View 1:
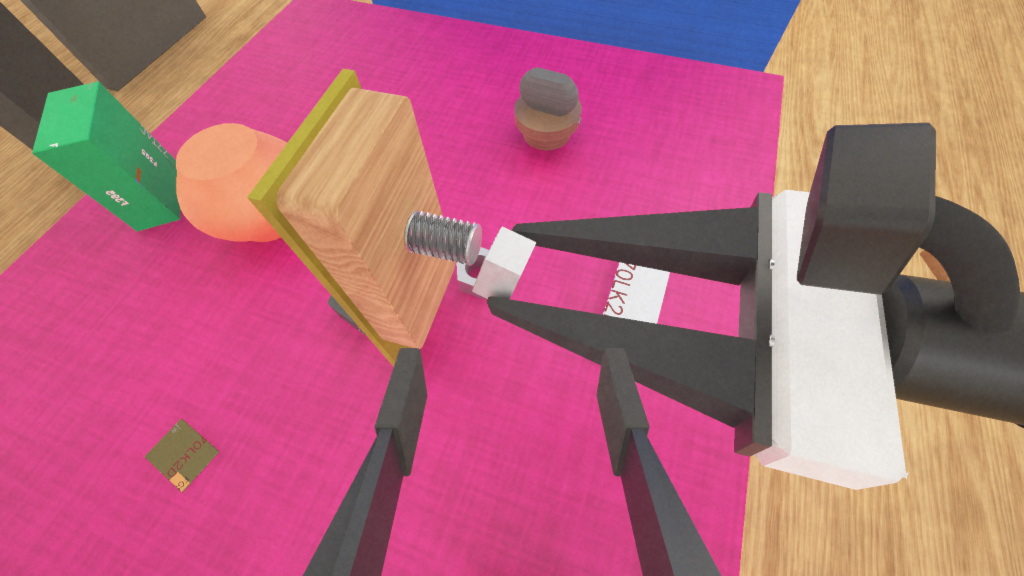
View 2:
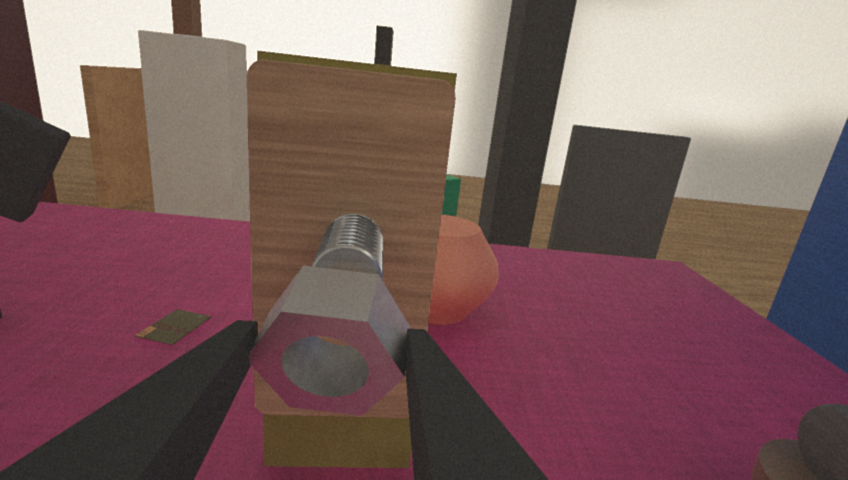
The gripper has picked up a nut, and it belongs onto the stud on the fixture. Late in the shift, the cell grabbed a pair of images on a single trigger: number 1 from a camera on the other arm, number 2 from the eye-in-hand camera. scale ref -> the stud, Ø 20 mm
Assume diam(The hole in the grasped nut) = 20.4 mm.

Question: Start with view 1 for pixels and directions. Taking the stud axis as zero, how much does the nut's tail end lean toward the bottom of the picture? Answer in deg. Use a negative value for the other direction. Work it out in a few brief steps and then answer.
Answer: Leading end at (488, 259)
10 mm back along its center line: (507, 268)
If it were straight, that would be at (508, 263)
The difference has a component of 4.6 px toward the bottom of the picture
At about 2.15 px/mm, that's 4.6 / 2.15 = 2.1 mm
Its tail end leans asin(2.1 / 10) = 12° that way, so its leading end points toward the top of the picture
=> 12

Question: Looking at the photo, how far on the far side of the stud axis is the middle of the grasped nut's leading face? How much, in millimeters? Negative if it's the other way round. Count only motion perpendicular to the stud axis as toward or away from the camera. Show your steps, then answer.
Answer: View 1: leading end at (488, 259), stud at (475, 245)
View 2: leading end at (340, 317), stud at (346, 279)
Let g be the gap along the axis, d the offset away from view 1's camera, and s the offset downward in view 1
s ≈ 5.1 mm
In view 1 it looks 7.0 mm out along the axis: 0.96 g + 0.26 d = 7.0
In view 2 it looks 0.4 mm across the axis (right is positive): 0.62 d - 0.78 s = 0.4
Solving: g = 5.4 mm, d = 7.1 mm
=> 7.1

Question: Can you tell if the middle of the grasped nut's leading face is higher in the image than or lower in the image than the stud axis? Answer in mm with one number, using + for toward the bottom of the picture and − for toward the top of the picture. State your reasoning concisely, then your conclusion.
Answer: Leading end at (488, 259), stud at (475, 245)
Gap along the axis ≈ 5.4 mm
Pushed straight on, it lands at (477, 256)
Its miss has a component of 11.0 px toward the bottom of the picture
Scale that way ≈ 2.17 px/mm
Offset = 11.0 / 2.17 = 5.1 mm
=> 5.1

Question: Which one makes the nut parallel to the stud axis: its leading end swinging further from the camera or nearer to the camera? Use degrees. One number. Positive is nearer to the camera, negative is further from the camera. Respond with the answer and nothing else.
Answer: -8

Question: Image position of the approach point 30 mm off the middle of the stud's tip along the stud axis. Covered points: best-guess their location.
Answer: (540, 259)

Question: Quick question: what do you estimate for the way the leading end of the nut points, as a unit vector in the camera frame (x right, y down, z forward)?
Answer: [-0.91, -0.42, 0.00]

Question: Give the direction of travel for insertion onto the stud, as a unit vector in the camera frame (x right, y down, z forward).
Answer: [-0.96, -0.23, 0.16]

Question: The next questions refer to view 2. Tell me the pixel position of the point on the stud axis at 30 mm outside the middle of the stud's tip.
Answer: (334, 340)

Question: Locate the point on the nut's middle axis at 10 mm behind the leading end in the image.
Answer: (332, 345)

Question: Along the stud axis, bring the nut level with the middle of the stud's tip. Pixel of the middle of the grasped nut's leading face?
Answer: (342, 308)

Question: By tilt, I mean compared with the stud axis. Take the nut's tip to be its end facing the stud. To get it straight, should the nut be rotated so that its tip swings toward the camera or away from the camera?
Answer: Away from the camera
